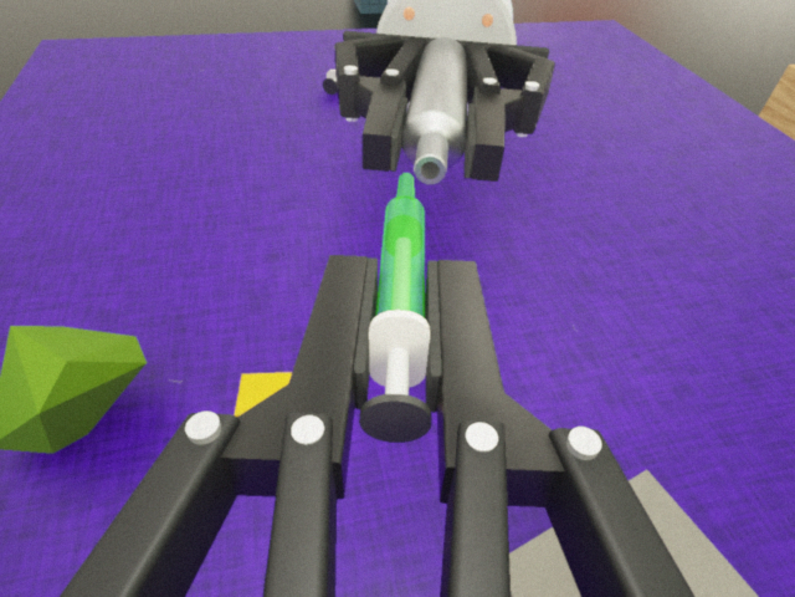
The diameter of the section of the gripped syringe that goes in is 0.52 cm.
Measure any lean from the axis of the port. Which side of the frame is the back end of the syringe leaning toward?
Right
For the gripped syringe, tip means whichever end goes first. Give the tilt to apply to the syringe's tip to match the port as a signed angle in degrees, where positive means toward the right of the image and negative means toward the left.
+4°
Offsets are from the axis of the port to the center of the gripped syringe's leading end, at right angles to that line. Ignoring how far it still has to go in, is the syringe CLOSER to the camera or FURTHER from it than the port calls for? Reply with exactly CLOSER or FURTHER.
FURTHER
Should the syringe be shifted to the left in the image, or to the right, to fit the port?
It should be shifted to the right.
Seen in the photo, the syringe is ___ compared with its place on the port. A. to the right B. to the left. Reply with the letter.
B
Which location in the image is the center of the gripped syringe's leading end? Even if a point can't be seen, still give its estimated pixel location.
[406, 179]
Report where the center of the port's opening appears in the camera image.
[430, 170]
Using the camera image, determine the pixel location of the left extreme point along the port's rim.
[420, 169]
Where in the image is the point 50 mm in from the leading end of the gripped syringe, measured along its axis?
[401, 293]
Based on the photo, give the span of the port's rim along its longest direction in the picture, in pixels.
19 px
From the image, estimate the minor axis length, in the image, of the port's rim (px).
18 px
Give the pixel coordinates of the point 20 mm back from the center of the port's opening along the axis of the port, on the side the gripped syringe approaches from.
[425, 206]
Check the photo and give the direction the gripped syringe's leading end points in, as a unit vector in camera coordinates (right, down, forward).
[0.02, -0.68, 0.74]
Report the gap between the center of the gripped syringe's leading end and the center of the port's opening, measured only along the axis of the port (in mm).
4.3 mm
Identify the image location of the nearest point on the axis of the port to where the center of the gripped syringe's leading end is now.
[429, 177]
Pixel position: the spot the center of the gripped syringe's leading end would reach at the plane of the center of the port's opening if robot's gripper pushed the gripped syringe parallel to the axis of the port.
[407, 172]
